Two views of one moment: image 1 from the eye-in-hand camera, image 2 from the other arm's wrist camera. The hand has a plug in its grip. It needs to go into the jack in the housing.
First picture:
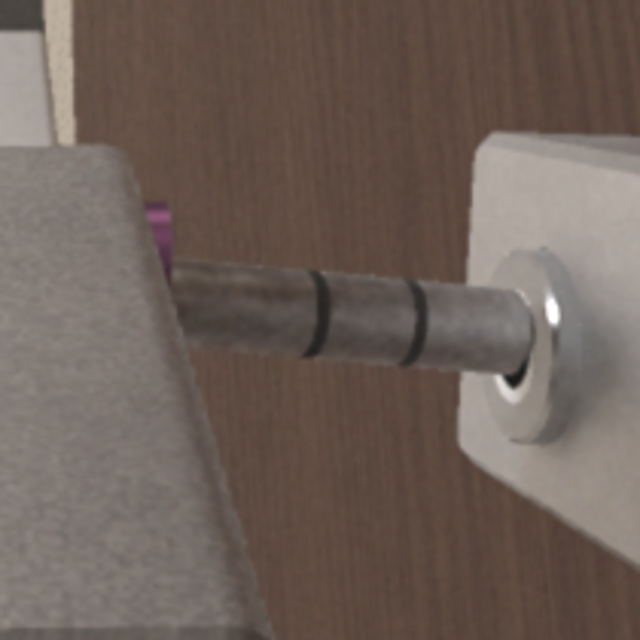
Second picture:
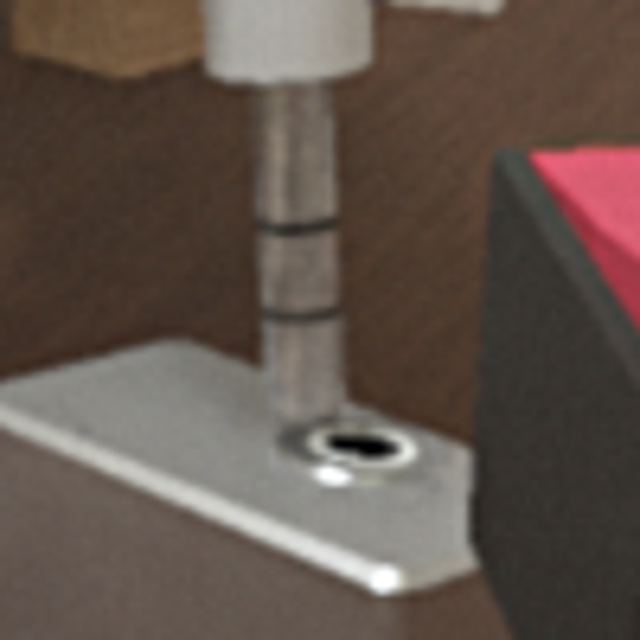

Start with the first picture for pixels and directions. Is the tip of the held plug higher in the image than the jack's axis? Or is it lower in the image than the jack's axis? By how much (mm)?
Higher, 1.0 mm
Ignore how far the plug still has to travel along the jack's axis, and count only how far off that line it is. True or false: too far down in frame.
False
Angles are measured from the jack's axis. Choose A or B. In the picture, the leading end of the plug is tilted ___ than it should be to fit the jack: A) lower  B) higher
A
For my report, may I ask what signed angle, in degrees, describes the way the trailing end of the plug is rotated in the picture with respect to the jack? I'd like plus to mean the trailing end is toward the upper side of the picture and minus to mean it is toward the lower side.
+3°
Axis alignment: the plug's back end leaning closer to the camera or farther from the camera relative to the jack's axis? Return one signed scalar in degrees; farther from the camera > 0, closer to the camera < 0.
-7
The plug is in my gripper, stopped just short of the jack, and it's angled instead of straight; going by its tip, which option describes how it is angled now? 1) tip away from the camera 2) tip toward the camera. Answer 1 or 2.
1
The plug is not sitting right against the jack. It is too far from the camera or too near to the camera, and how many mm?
Too near to the camera, by 4.9 mm.
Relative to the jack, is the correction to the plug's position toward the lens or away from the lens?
Away from the lens
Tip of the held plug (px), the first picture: (520, 333)
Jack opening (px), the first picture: (513, 346)
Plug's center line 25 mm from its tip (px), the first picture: (201, 304)
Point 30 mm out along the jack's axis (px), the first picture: (127, 337)
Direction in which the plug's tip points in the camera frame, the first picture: [0.97, 0.10, 0.20]
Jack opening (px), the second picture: (362, 446)
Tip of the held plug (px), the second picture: (307, 416)
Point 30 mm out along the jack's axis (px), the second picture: (399, 93)
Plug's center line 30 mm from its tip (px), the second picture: (288, 63)
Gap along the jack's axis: 1.5 mm
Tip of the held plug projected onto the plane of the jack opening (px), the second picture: (305, 433)
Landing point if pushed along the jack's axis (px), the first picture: (539, 333)
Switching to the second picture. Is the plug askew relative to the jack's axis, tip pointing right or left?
Right
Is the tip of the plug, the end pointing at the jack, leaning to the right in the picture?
Yes
